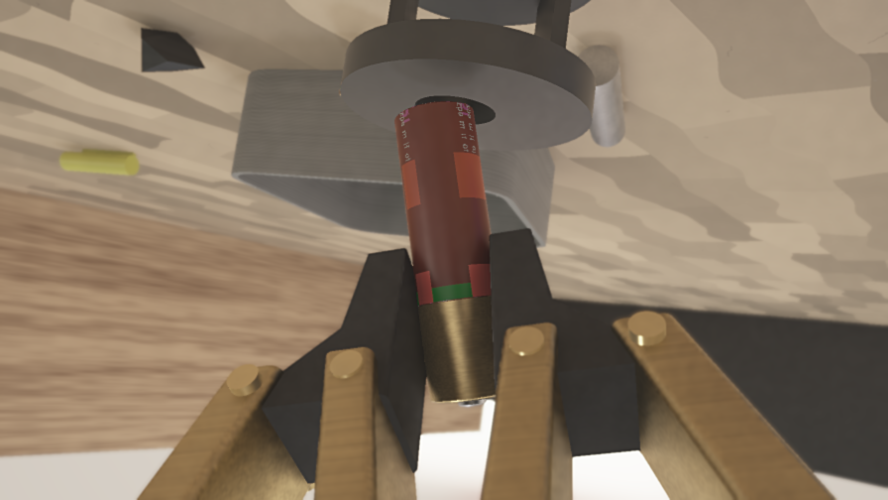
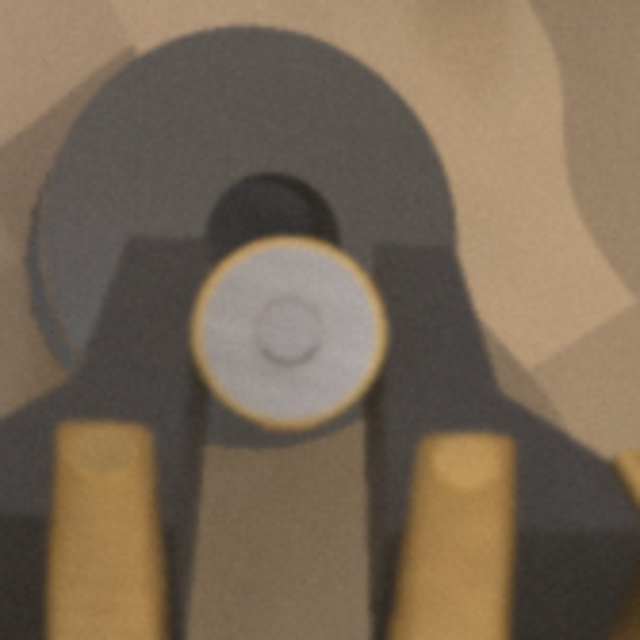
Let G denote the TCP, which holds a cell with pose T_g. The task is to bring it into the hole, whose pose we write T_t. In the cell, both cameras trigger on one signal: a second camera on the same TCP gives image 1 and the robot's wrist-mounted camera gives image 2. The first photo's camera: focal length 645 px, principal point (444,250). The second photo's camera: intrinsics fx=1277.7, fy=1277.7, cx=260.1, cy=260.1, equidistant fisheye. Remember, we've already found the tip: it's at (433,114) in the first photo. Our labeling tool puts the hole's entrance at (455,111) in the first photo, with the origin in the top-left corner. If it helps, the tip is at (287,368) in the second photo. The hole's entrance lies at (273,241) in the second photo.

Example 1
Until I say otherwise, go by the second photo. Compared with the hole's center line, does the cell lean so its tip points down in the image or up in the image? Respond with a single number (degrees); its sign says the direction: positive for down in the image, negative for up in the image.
3
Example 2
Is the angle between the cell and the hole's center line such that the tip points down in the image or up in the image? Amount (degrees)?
3 deg down
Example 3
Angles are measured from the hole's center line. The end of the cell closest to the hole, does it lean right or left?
It leans right.
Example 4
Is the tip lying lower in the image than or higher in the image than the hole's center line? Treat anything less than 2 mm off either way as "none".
lower
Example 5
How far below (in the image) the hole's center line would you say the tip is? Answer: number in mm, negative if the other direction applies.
15.1
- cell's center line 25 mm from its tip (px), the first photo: (452,251)
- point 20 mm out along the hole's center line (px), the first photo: (442,207)
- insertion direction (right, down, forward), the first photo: [0.13, -0.98, 0.12]
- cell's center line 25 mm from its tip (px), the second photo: (288,353)
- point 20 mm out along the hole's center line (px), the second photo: (321,221)
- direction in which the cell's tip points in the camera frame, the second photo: [0.02, 0.14, 0.99]
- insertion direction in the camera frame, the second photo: [-0.24, 0.09, 0.97]
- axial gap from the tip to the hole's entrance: 6.3 mm
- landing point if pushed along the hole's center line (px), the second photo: (273,368)
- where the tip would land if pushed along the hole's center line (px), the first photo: (438,81)
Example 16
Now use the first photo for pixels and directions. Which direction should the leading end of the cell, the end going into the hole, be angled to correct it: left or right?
right
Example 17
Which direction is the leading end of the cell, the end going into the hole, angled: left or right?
left
